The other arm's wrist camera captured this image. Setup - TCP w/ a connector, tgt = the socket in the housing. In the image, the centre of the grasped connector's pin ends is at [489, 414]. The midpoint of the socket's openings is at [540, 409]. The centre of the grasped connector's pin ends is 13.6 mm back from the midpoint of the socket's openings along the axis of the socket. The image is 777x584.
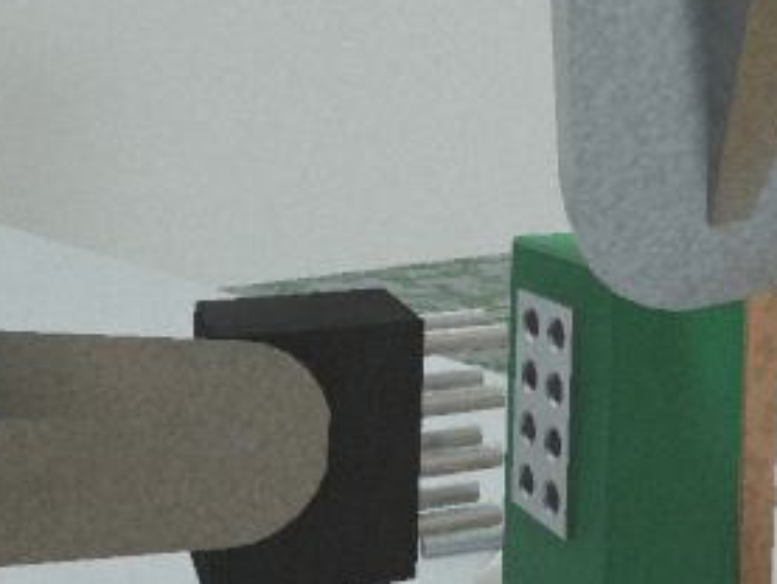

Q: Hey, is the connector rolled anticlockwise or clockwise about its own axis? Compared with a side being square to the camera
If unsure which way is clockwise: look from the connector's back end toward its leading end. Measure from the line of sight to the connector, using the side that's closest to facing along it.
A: clockwise
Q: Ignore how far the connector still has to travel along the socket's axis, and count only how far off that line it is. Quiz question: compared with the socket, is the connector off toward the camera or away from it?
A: Toward it
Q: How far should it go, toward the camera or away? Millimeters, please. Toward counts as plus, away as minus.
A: -11 mm
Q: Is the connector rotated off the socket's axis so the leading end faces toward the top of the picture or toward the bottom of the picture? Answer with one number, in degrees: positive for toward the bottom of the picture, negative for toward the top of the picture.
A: 0.2
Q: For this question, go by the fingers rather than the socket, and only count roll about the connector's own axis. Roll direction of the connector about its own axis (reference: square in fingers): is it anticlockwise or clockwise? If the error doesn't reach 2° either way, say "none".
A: clockwise
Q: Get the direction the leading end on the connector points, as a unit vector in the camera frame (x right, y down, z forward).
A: [0.89, 0.01, 0.45]
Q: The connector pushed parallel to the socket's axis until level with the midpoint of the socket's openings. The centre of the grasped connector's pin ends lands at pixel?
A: [576, 403]
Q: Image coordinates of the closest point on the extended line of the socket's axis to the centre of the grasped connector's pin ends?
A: [457, 420]
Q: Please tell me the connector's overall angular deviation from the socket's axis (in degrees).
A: 3.7°
